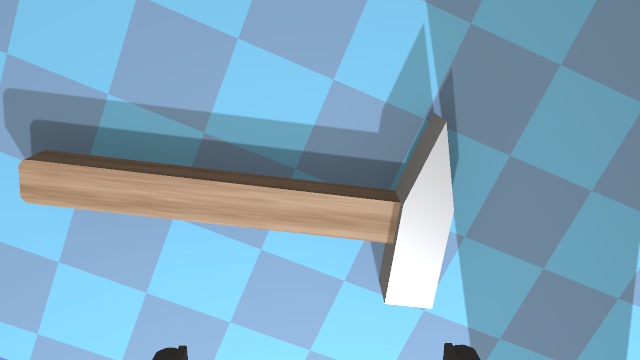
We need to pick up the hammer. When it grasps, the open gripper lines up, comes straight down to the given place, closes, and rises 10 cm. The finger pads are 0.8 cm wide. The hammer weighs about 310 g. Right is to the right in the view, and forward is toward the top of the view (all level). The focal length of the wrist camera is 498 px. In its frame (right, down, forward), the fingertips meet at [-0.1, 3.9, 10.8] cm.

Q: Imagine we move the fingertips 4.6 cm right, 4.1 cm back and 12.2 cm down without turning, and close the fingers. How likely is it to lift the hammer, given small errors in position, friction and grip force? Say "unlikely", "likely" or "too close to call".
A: likely

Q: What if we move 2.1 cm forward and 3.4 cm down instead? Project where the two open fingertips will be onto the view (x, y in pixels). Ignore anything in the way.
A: [212, 211] and [417, 210]
